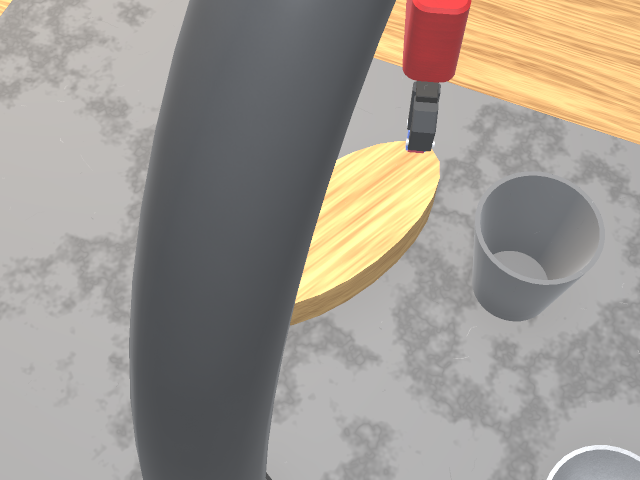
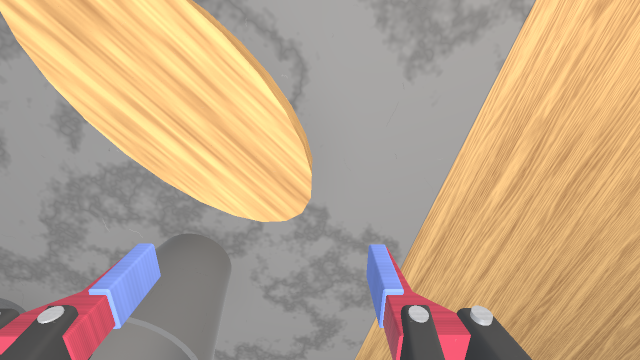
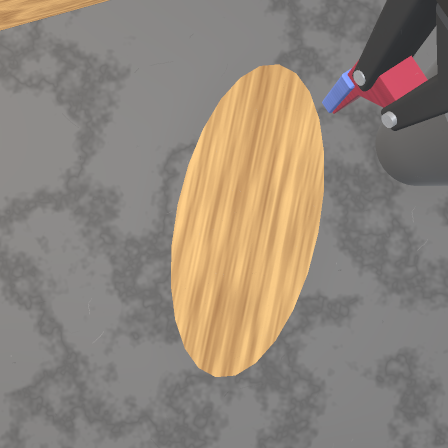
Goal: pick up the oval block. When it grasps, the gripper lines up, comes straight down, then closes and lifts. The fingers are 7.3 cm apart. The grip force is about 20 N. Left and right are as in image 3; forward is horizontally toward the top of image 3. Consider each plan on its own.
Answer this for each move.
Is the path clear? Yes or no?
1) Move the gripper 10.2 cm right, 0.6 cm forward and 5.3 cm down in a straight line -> No
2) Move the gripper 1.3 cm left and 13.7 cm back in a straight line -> Yes
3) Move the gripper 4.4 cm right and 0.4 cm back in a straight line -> Yes
